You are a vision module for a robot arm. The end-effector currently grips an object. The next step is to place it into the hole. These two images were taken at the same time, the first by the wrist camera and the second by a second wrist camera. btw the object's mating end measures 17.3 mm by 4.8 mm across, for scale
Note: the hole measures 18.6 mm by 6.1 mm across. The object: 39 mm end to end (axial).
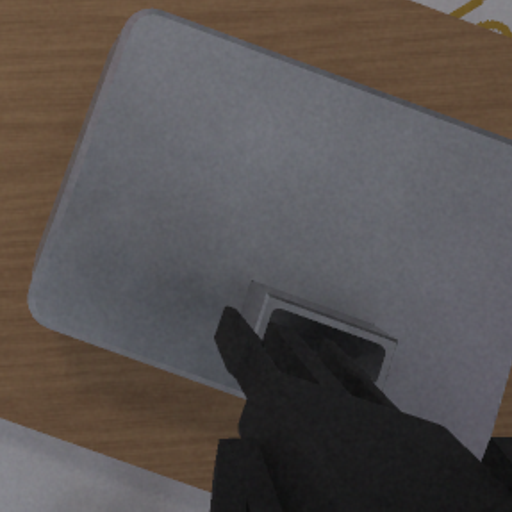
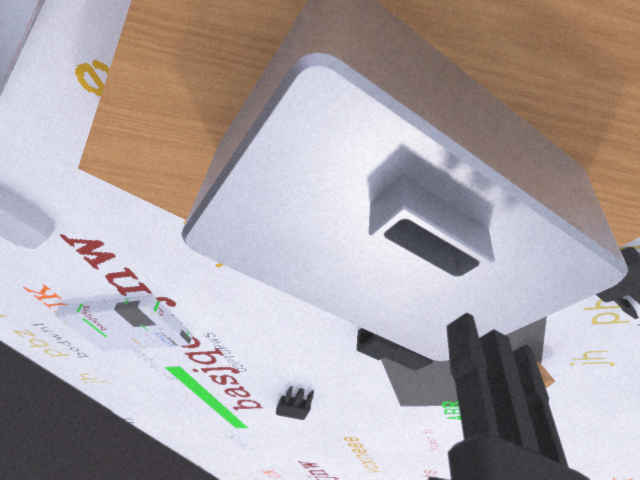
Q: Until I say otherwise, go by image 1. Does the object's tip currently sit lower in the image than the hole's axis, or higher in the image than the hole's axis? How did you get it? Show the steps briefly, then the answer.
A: Tip at [274, 340], hole at [324, 346]
Gap along the axis ≈ 12.1 mm
Pushed straight in, it lands at [247, 313]
Its miss has a component of 33.3 px up in the image
Scale that way ≈ 6.79 px/mm
Offset = 33.3 / 6.79 = 4.9 mm
=> Higher
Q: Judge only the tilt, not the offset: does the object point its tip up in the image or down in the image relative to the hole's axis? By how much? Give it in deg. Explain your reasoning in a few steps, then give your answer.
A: Tip at [274, 340]
30 mm back along its center line: [393, 497]
If it were straight, that would be at [392, 458]
The difference has a component of 40.6 px down in the image
At about 12.35 px/mm, that's 40.6 / 12.35 = 3.3 mm
Its back end leans asin(3.3 / 30) = 6° that way, so its tip points up in the image
=> Up, 6°
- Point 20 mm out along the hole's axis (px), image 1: [393, 402]
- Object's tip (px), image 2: [489, 337]
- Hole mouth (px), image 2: [432, 249]
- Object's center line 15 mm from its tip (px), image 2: [509, 423]
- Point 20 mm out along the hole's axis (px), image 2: [440, 353]
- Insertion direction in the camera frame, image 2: [0.10, -0.75, 0.66]
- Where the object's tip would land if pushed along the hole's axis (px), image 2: [480, 279]
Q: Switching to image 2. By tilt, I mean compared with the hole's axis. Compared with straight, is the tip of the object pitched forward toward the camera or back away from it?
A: The tip is pitched back away from the camera.
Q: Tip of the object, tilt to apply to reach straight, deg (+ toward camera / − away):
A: 5°
